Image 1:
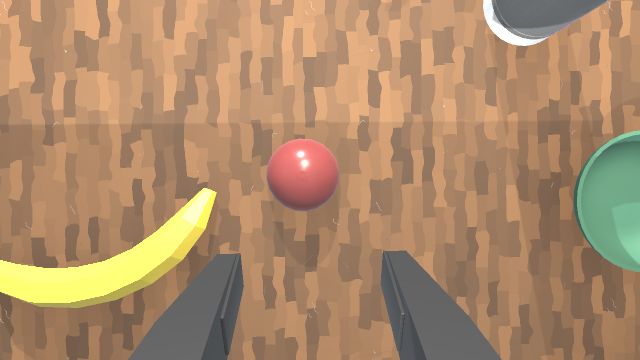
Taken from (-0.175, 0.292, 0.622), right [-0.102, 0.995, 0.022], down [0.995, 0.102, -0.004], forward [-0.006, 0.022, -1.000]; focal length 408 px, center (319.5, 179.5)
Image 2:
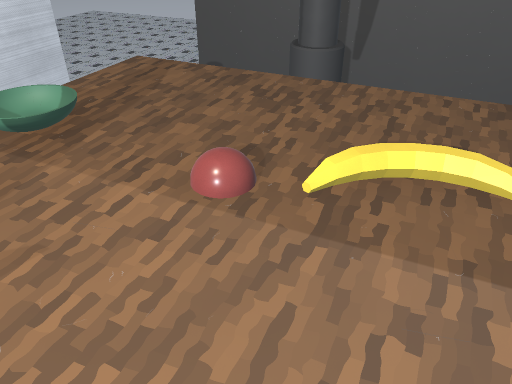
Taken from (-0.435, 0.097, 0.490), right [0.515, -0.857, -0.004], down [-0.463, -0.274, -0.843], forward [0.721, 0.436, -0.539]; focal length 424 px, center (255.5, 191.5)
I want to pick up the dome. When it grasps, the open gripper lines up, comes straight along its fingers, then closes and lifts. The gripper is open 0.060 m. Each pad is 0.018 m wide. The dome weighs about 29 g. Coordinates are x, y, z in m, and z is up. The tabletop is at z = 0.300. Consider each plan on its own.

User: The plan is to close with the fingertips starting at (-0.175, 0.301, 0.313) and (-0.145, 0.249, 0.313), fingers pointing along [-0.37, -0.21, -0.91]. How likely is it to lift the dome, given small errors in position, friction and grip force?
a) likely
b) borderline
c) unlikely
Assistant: c

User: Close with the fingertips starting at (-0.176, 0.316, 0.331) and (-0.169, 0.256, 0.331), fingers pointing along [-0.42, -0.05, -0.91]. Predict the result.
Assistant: The fingers miss it, and close on air.

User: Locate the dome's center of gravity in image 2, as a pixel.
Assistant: (222, 169)
